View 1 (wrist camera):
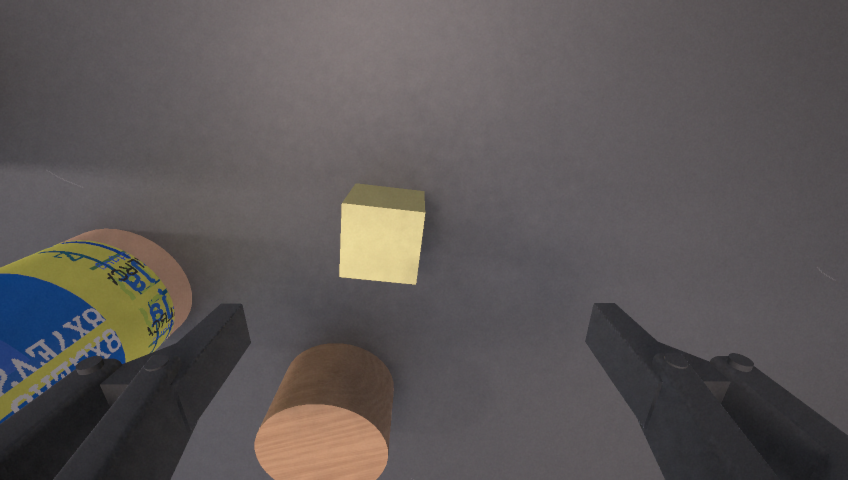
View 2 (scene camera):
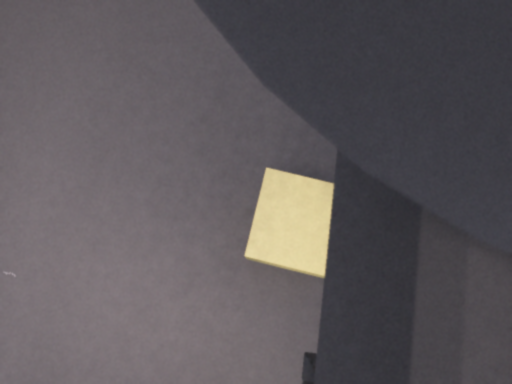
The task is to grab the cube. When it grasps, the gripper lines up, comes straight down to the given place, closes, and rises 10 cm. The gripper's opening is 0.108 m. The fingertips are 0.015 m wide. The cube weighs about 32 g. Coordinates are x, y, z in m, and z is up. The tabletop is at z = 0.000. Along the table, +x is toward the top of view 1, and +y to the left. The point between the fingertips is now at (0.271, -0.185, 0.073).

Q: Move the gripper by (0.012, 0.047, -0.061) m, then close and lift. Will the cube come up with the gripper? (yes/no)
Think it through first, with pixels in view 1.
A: Open fingertips: (197, 222) and (433, 222)
Their height above the table: 0.012 m
Way in: clear.
The fingers overlap it by 0.021 m from their tips.
Width at the pads: 0.032 m
Once gripped, the pads press on it head-on.
Weight: about 32 g
Center of mass: (384, 231), 0.003 m horizontally from the middle of where it's gripped
The pads can hold that.
Answer: yes

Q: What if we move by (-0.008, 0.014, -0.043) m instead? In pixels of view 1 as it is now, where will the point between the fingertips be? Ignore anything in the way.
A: (386, 278)

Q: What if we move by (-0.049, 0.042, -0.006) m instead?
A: (310, 422)

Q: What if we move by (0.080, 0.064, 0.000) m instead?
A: (133, 29)

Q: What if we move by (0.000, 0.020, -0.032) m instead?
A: (367, 275)
